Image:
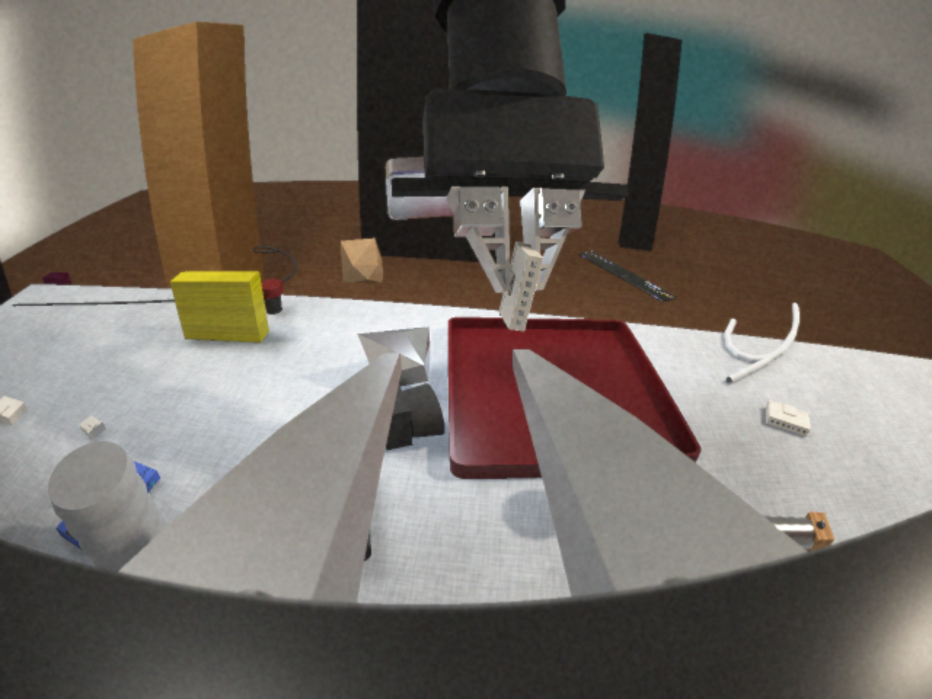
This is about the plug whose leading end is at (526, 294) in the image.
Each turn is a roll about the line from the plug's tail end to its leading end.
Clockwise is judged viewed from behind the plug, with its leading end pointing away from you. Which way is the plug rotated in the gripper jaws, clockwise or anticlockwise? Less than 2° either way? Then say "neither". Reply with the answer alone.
Anticlockwise
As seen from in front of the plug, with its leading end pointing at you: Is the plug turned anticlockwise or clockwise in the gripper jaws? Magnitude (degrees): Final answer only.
11° clockwise
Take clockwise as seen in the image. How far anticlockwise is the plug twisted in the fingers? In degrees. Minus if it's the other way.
-11
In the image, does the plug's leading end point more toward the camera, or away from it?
Toward
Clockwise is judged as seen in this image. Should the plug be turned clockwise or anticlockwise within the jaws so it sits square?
Anticlockwise
